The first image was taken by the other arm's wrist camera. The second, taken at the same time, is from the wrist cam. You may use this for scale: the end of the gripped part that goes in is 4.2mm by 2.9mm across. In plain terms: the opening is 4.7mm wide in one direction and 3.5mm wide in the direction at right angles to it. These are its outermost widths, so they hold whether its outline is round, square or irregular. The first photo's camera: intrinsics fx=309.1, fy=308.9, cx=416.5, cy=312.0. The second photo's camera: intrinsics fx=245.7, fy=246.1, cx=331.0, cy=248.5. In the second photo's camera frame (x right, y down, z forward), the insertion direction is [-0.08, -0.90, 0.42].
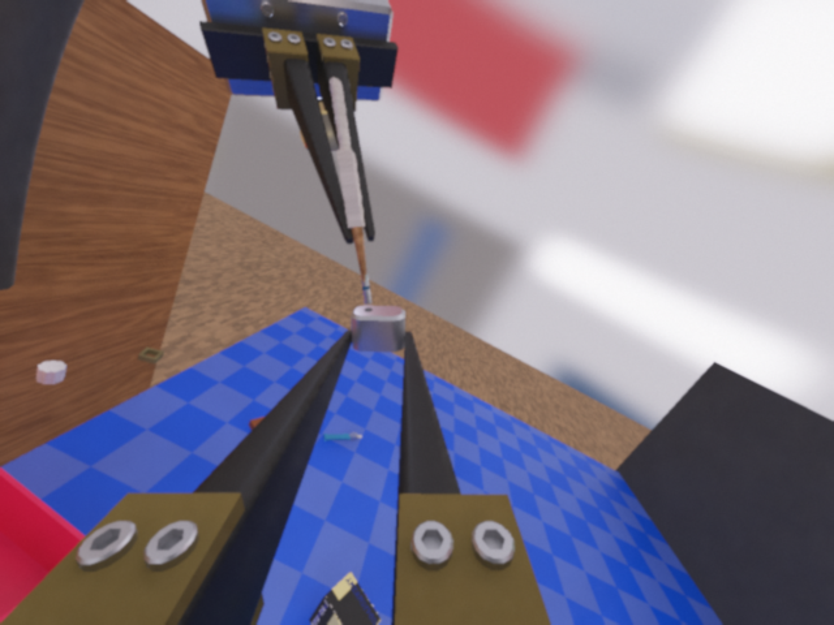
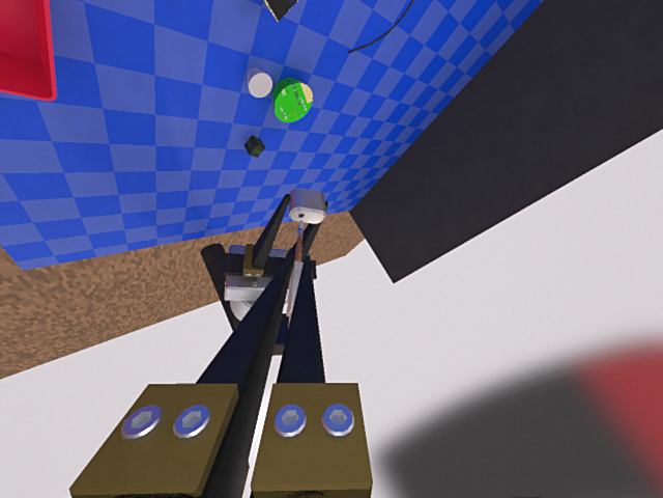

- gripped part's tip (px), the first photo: (368, 303)
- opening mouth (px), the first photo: (368, 309)
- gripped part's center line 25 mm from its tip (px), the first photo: (359, 243)
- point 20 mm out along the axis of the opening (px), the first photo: (367, 264)
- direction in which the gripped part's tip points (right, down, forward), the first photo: [0.10, 0.96, 0.25]
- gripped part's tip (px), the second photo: (301, 222)
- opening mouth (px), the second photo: (301, 215)
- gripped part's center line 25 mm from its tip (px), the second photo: (298, 256)
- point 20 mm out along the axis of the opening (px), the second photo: (302, 244)
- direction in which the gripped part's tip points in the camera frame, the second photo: [-0.01, -0.83, 0.56]
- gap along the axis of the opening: 3.8 mm
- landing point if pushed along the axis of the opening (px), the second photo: (300, 217)
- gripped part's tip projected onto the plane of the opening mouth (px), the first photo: (368, 311)
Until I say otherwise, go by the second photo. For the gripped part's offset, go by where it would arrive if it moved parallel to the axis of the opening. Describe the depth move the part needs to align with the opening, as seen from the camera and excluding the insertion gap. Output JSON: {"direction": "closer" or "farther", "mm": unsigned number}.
{"direction": "closer", "mm": 2.0}
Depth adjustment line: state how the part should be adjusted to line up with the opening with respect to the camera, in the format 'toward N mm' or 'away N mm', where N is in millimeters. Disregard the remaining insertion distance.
toward 2.0 mm
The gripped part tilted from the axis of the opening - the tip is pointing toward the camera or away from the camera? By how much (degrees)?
away, 8 degrees
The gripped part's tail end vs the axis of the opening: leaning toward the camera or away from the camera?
toward
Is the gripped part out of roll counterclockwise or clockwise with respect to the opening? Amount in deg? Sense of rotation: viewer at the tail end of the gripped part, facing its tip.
Hard to tell from this view: somewhere between 27 degrees clockwise and 39 degrees counterclockwise. I'd look again from closer, or from another side.
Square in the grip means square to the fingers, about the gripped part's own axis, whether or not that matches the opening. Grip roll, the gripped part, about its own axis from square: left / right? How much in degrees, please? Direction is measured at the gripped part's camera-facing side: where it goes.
Unclear from this view: somewhere between 13 degrees left and 53 degrees right. A closer look or another angle would help.
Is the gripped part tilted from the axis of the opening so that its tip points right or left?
right
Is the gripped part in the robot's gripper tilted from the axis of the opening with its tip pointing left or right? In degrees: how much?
right, 5 degrees
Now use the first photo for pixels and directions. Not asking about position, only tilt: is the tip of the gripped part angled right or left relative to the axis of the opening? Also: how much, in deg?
right, 7 degrees
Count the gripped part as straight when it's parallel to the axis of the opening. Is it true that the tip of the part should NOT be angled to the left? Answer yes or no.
no
